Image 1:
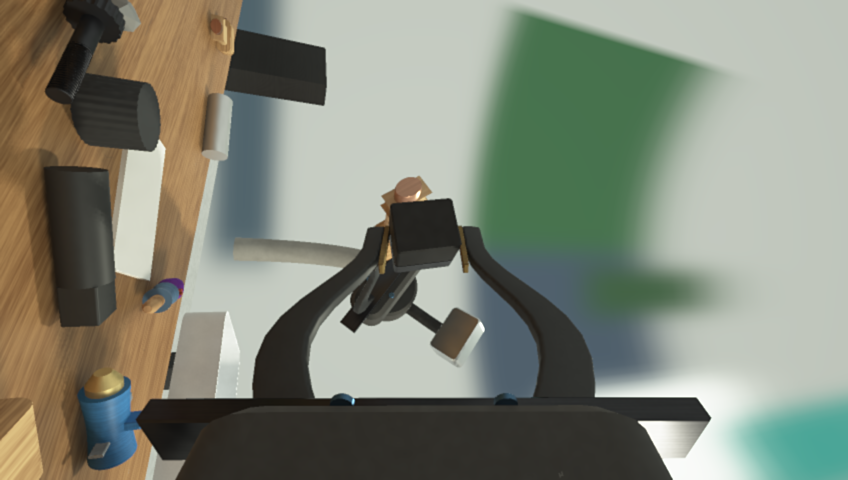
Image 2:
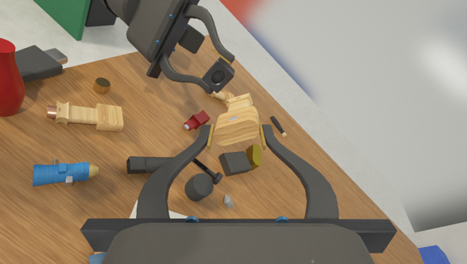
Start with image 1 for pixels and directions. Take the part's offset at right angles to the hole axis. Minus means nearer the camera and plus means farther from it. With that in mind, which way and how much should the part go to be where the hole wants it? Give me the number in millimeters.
-31 mm
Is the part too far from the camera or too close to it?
Too far from the camera, by 31 mm.
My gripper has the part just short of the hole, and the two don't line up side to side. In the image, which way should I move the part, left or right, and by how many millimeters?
Right, 11 mm
